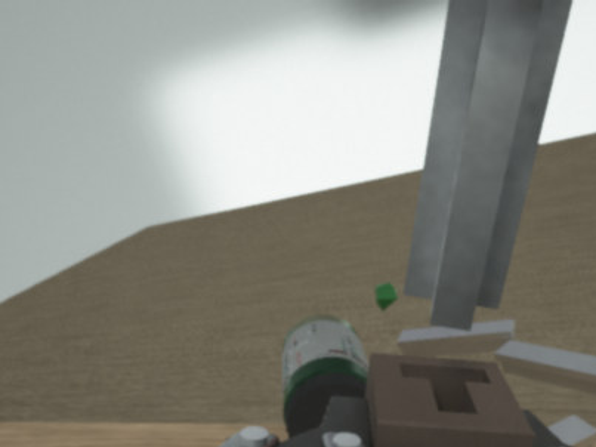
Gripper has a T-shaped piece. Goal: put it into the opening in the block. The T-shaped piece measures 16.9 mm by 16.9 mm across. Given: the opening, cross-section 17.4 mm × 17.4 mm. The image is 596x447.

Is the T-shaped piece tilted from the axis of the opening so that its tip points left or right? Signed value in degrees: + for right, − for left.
-1
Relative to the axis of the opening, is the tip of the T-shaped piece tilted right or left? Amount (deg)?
1° left
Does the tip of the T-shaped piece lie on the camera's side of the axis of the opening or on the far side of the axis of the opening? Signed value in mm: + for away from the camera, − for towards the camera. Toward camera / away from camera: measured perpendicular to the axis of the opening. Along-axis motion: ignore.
-2.3
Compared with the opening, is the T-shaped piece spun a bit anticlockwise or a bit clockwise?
clockwise
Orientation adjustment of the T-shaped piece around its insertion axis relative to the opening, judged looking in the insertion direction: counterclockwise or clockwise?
counterclockwise
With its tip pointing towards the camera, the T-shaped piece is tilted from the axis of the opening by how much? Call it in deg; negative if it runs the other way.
-1
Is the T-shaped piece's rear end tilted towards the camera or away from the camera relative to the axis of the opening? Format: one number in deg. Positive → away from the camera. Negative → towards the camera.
-1
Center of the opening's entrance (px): (449, 387)
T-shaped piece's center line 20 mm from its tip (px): (473, 190)
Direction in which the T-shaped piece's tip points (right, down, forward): [-0.09, 0.88, 0.46]
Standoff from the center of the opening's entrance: 16.4 mm
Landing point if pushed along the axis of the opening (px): (435, 390)
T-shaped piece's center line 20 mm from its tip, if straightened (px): (472, 189)
